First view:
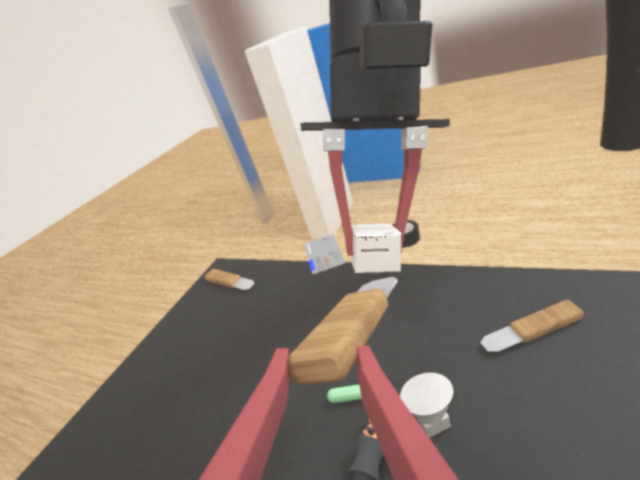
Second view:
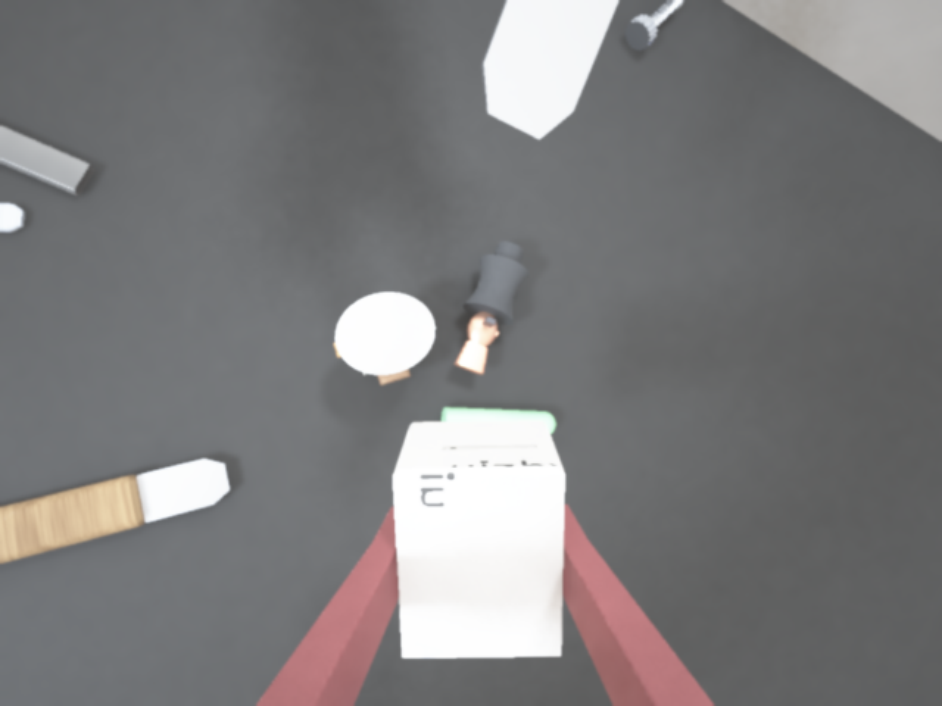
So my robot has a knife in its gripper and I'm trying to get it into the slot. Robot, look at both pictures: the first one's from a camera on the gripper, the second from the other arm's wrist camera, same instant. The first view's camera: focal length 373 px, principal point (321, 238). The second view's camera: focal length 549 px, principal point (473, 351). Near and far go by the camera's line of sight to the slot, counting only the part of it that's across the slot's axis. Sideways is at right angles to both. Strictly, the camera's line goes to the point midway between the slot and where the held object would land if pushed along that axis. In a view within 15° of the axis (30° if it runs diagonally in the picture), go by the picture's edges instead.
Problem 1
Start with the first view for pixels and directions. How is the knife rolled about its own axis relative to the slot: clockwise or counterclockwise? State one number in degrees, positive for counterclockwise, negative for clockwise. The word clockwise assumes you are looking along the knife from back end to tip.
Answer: 18

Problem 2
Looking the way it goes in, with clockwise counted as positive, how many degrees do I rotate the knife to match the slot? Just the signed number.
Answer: +18

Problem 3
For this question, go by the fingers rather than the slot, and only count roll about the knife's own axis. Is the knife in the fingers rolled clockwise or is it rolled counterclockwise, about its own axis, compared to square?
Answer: counterclockwise

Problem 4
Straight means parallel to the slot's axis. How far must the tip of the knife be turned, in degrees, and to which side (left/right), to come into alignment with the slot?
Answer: 20 degrees, left

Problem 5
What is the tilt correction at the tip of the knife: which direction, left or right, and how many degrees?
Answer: Left, 20°

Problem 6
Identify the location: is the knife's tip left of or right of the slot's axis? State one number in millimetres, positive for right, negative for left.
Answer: -5.7

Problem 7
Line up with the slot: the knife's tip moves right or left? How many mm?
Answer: 5.7 mm right

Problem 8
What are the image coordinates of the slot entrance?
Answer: (375, 250)

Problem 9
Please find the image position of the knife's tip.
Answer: (382, 279)

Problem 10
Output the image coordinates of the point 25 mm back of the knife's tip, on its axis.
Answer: (372, 293)

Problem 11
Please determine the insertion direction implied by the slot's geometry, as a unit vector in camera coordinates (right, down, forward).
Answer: [-0.01, -0.21, 0.98]

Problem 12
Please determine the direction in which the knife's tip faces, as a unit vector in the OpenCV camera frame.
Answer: [0.38, -0.21, 0.90]

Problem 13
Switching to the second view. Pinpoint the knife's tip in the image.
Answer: (513, 126)

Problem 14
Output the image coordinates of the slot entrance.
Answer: (489, 446)

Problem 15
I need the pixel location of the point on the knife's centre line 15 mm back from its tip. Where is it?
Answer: (542, 54)

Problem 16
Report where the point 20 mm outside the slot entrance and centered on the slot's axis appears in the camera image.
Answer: (488, 364)

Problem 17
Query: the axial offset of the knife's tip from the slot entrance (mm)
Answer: 71.5

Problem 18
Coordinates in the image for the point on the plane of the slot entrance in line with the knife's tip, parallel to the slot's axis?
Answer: (514, 444)

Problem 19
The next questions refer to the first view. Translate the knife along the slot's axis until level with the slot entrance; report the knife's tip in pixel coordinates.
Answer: (367, 251)
